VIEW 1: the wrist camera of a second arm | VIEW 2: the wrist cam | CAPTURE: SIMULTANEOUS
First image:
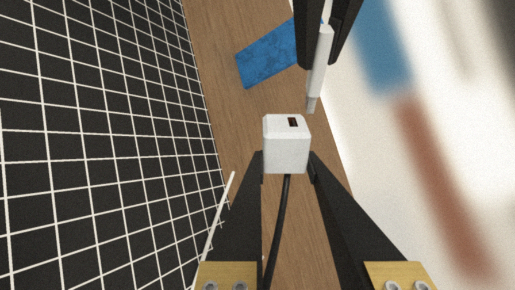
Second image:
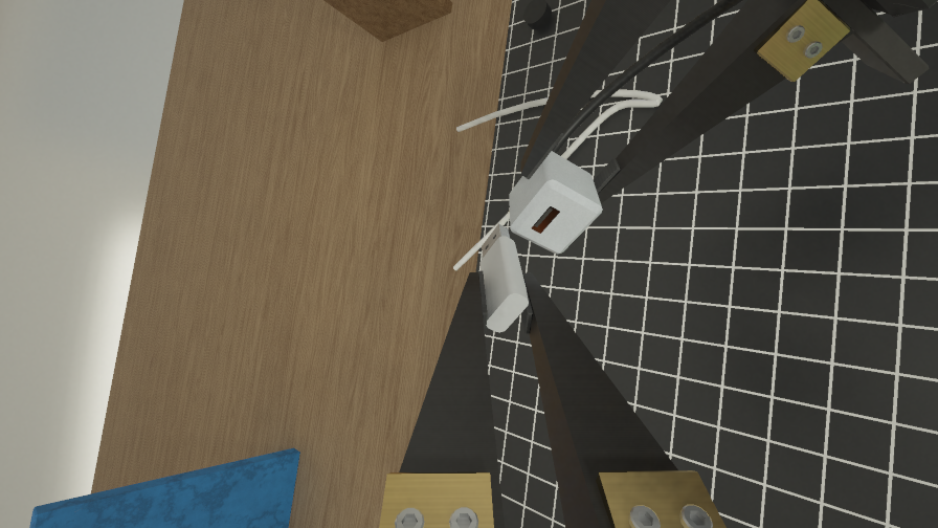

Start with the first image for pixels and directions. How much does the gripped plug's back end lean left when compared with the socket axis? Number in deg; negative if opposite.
-3

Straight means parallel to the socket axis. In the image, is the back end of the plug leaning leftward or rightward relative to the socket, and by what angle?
Rightward, 3°

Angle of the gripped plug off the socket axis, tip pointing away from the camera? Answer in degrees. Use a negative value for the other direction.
+10

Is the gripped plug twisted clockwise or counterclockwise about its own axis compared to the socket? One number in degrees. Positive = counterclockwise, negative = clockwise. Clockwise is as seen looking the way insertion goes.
-3

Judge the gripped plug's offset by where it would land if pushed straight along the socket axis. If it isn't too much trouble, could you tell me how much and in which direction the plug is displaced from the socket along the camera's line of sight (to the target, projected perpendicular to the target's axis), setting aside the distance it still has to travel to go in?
18.6 mm away from the camera

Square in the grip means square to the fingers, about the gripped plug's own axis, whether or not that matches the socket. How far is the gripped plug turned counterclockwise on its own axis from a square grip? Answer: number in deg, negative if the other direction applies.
-31
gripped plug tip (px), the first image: (308, 108)
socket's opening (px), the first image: (292, 121)
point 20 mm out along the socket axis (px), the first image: (295, 87)
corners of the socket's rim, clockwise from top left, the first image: (287, 117), (295, 117), (298, 126), (289, 126)
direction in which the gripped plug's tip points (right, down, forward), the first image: [-0.01, 0.73, 0.68]
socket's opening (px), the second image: (545, 220)
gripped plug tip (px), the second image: (494, 237)
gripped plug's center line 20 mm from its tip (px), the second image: (499, 265)
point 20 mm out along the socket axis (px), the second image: (550, 254)
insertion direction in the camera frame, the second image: [0.05, -0.67, 0.74]
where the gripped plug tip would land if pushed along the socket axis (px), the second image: (494, 235)
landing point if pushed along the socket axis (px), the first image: (308, 110)

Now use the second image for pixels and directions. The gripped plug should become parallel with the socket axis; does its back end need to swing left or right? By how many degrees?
6 deg left

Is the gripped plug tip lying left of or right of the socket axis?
left

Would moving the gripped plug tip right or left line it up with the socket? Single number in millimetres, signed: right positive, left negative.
+19.7

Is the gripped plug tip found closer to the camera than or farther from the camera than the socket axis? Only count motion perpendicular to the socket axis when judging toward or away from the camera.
farther

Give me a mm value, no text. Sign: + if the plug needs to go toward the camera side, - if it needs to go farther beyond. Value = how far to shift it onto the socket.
5.7

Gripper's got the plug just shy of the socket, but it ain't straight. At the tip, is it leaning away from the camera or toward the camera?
Away
